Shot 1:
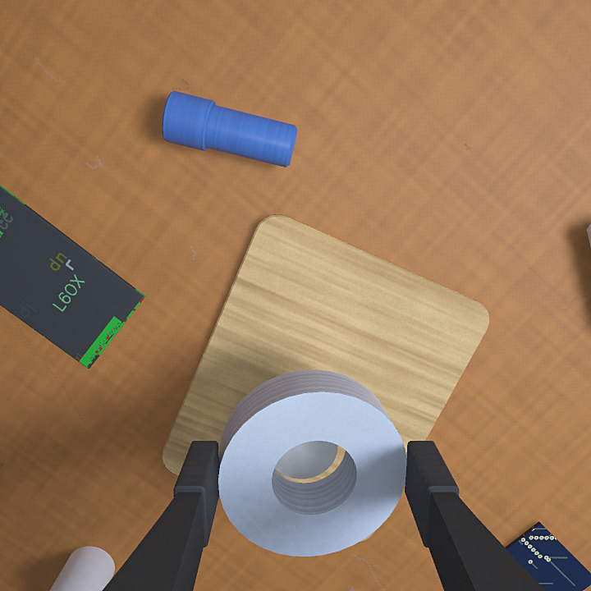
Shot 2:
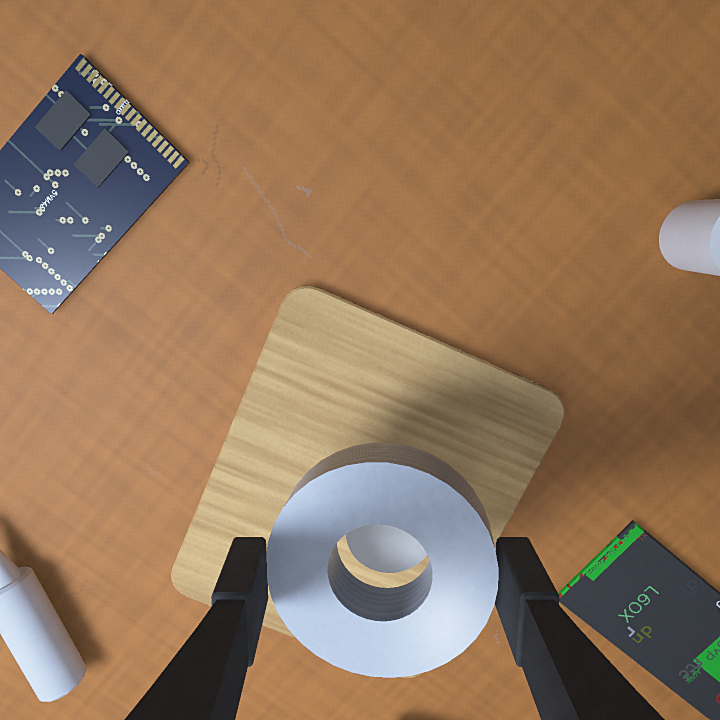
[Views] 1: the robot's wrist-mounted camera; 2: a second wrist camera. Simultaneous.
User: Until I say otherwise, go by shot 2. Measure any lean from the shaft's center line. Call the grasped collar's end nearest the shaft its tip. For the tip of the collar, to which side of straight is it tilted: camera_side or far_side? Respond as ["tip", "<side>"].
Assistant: ["tip", "far_side"]
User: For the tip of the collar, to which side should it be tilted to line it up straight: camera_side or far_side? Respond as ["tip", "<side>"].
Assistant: ["tip", "camera_side"]
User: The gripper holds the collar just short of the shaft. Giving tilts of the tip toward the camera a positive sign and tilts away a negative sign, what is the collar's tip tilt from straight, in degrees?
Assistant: -4°
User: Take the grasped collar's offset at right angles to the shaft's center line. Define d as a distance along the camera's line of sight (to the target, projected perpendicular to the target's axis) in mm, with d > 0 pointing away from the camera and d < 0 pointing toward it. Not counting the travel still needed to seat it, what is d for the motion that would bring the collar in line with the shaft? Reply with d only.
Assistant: -1
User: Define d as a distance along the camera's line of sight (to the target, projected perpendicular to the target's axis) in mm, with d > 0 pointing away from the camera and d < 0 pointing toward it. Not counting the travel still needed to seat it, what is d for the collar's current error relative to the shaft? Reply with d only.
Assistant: 1
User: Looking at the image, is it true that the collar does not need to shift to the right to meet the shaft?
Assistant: No
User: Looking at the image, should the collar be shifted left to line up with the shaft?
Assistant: No
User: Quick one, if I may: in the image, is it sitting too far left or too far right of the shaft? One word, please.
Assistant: left
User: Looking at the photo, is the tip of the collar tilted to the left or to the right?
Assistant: To the right.
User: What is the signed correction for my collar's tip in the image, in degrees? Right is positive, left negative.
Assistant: -6°
